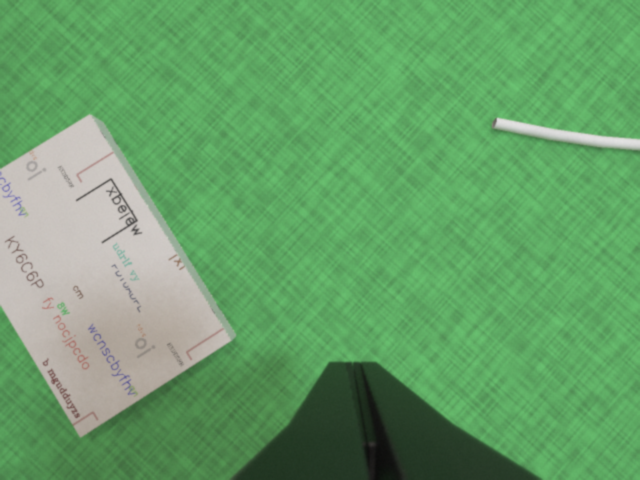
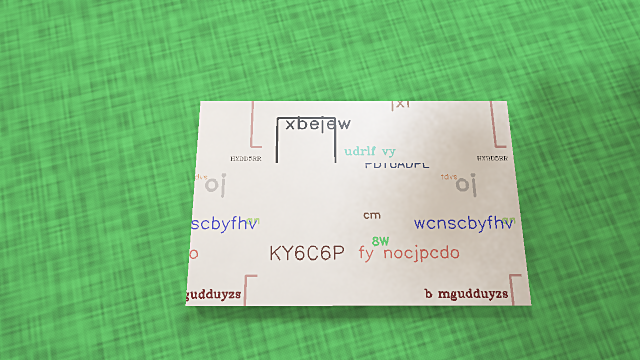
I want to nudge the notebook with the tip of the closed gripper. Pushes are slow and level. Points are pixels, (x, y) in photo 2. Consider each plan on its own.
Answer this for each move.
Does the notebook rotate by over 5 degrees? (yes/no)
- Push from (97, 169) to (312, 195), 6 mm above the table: no
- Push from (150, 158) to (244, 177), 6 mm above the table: no
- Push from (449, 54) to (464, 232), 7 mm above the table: yes
